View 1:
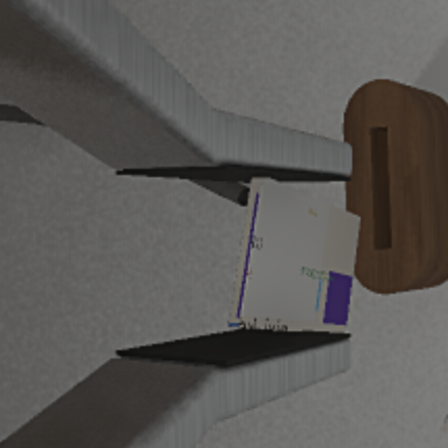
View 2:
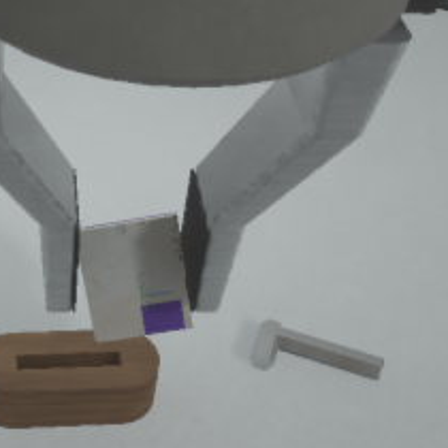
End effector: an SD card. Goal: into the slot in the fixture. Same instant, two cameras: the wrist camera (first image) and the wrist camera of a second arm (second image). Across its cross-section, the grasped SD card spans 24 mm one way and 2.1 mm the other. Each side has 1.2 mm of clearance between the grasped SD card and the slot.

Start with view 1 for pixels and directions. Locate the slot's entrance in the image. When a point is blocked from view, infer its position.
(380, 187)

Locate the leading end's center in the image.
(348, 275)

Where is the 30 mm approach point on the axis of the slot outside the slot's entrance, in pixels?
(265, 179)

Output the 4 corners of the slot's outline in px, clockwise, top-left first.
(369, 128), (386, 126), (391, 248), (373, 248)

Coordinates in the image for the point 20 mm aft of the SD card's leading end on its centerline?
(290, 260)

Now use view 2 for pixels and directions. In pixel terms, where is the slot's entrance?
(68, 360)

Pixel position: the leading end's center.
(143, 333)

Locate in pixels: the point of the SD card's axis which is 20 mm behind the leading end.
(132, 265)

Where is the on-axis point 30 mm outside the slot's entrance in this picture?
(73, 275)

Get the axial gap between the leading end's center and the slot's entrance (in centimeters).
1.0

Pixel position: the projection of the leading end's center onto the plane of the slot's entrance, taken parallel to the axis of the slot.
(140, 359)

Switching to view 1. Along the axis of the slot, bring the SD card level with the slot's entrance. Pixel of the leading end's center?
(380, 271)

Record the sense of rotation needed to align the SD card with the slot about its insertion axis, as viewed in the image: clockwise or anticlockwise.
anticlockwise

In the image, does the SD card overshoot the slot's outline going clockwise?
Yes.

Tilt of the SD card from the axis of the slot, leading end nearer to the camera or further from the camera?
further

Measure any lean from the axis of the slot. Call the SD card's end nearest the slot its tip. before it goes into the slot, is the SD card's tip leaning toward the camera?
no

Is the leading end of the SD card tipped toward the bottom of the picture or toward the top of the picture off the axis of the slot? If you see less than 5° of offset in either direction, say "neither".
down

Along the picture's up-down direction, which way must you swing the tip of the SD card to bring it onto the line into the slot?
Upward
